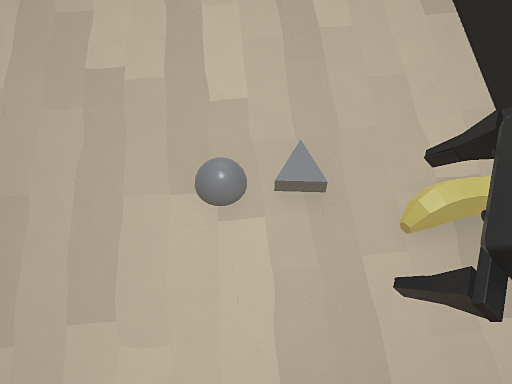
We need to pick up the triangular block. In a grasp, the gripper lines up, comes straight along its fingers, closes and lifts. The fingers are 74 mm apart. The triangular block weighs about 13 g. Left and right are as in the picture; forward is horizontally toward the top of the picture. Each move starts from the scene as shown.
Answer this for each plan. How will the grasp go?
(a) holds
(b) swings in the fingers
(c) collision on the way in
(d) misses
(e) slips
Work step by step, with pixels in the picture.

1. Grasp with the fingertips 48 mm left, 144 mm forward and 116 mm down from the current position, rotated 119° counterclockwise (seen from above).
Open fingertips: [252, 137] and [340, 125]
Their height above the table: 23 mm
Way in: clear.
Between the pads: nothing. They close 7 mm short of it.
Answer: d

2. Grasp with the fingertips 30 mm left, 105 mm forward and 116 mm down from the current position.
Open fingertips: [308, 209] and [334, 135]
Their height above the table: 24 mm
Way in: clear.
Between the pads: nothing. They close 6 mm short of it.
Answer: d
